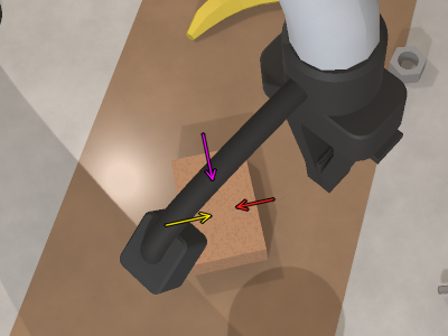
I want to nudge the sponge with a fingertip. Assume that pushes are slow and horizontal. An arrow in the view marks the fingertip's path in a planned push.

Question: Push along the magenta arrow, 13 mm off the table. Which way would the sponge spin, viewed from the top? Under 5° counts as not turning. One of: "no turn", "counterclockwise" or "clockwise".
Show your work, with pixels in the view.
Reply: The push goes from [203, 134] to [212, 179].
In the view, it goes mostly down.
The center of mass is at [219, 209].
The push's line passes through the center of mass.
Pushing down, through the center of mass, slides it with almost no turn.
Answer: no turn
